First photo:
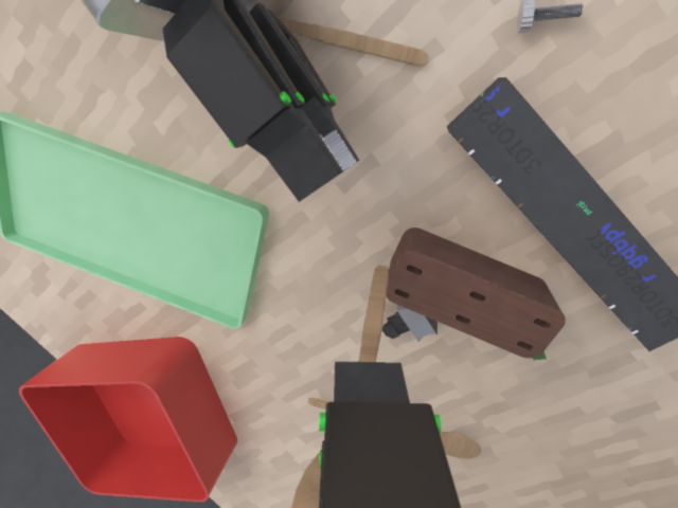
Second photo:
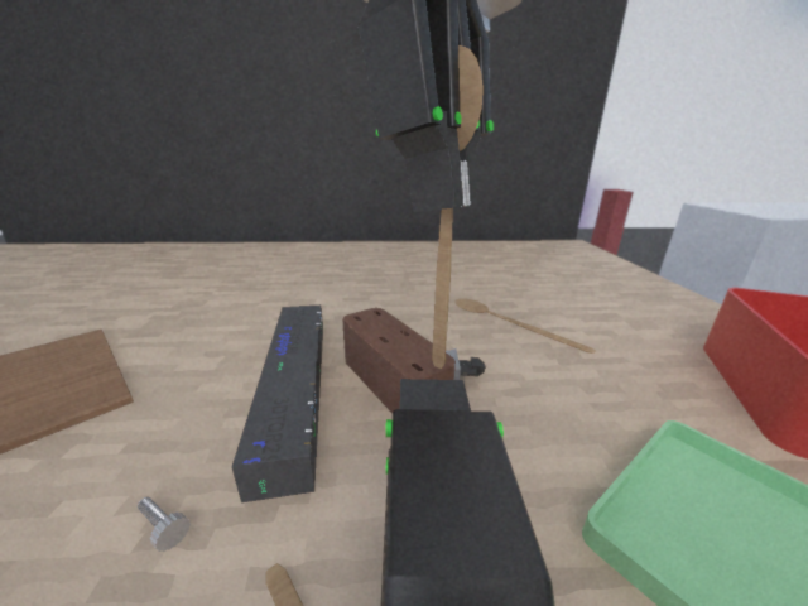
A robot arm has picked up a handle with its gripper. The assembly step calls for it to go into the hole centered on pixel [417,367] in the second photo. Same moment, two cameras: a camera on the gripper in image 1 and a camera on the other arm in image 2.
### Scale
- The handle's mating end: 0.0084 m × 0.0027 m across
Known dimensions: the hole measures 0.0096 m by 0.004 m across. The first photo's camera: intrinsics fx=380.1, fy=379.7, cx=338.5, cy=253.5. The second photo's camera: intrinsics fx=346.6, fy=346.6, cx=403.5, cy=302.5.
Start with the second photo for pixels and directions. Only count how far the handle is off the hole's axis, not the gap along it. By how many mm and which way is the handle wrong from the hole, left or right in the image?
12.3 mm right
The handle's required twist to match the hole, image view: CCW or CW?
CW
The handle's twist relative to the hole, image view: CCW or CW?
CCW
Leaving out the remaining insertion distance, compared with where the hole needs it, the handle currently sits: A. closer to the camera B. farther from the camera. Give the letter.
A
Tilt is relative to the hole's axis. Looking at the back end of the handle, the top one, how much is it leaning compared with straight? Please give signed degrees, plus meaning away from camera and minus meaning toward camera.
+4°
